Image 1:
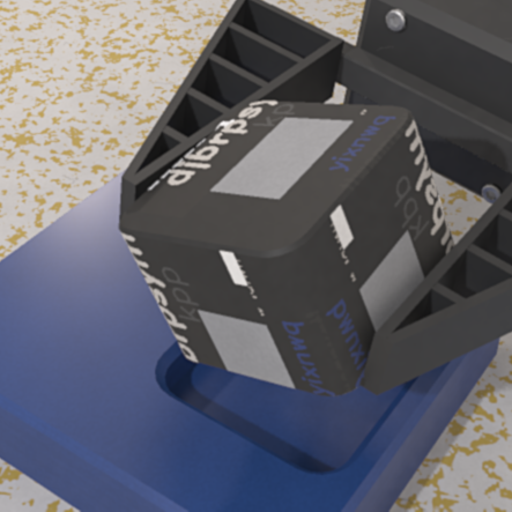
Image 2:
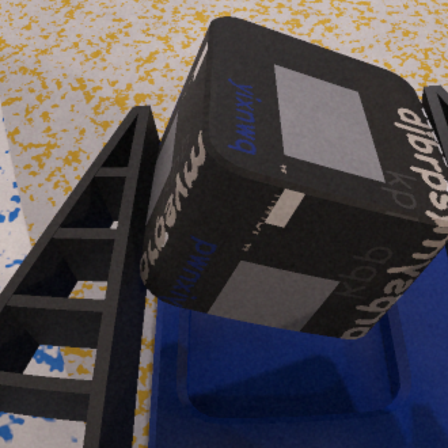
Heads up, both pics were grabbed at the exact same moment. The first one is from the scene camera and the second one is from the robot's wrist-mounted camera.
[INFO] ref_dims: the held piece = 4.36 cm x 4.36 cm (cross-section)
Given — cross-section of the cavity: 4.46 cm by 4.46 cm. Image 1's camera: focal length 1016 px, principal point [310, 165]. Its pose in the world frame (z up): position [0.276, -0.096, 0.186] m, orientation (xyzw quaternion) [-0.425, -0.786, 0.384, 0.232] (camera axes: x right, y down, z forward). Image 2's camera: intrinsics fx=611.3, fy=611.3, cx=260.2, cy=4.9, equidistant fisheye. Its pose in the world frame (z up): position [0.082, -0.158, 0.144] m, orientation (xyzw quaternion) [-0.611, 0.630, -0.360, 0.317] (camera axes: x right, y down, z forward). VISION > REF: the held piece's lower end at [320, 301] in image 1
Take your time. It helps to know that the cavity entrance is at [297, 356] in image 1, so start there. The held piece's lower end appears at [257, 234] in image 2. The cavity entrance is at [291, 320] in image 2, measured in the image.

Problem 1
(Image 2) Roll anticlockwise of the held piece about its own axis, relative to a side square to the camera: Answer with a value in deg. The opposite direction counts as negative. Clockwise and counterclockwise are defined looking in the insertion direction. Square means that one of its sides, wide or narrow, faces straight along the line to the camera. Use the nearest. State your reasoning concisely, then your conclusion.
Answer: Across its lower end, its midline runs from [151, 205] to [353, 256]
Square to the camera, that would run from [165, 177] to [352, 288]
So it's rolled about 24° anticlockwise
Final answer: 24

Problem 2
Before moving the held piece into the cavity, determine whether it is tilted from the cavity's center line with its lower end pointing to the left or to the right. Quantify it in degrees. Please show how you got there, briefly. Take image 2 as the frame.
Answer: Lower end at [257, 234]
30 mm back along its center line: [327, 118]
If it were straight, that would be at [264, 123]
The difference has a component of 62.2 px to the right
At about 6.2 px/mm, that's 62.2 / 6.2 = 10.0 mm
Its upper end leans asin(10.0 / 30) = 19° that way, so its lower end points to the left
Final answer: left, 19°

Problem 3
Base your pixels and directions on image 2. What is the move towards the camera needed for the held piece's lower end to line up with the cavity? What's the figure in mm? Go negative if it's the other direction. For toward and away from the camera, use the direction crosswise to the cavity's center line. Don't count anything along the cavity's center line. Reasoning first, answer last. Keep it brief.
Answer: Image 2: lower end at [257, 234], cavity at [291, 320]
Image 1: lower end at [320, 301], cavity at [297, 356]
Let g be the gap along the axis, d the offset away from image 2's camera, and s the offset to the right in image 2
s ≈ -8.7 mm
In image 2 it looks 15.4 mm out along the axis: 0.47 g + 0.88 d + 0.06 s = 15.4
In image 1 it looks 10.7 mm out along the axis: 0.68 g - 0.56 d + 0.48 s = 10.7
Solving: g = 25.5 mm, d = 4.5 mm
Final answer: 4.5

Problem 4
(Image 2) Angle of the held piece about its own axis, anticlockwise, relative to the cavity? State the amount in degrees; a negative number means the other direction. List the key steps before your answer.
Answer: Across its lower end, its midline runs from [151, 205] to [353, 256]
Matched to the cavity, that would run from [151, 207] to [353, 254]
So it's rolled about 1° clockwise
Final answer: -1

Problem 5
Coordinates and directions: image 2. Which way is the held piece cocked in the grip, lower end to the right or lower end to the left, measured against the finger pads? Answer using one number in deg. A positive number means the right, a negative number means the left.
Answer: -27

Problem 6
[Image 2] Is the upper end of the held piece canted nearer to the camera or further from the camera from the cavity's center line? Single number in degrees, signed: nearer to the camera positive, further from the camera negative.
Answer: -10

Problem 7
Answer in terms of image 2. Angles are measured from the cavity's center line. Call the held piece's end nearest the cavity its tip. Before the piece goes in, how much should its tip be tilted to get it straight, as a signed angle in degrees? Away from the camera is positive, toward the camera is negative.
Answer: +10°

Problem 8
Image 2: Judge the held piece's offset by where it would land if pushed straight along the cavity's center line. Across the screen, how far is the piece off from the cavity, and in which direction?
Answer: 8.7 mm to the left

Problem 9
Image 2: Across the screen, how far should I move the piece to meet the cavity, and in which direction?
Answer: 8.7 mm to the right
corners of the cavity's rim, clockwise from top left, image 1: [151, 376], [271, 259], [436, 337], [330, 477]
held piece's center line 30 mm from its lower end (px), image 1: [267, 175]
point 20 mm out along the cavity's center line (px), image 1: [300, 289]
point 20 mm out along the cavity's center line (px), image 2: [299, 273]
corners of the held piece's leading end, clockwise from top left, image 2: [162, 135], [339, 187], [370, 341], [139, 296]
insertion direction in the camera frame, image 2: [-0.04, 0.84, 0.54]
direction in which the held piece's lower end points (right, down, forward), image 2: [-0.39, 0.83, 0.39]
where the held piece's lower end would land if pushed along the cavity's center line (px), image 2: [253, 299]
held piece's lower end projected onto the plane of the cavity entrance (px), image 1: [314, 389]
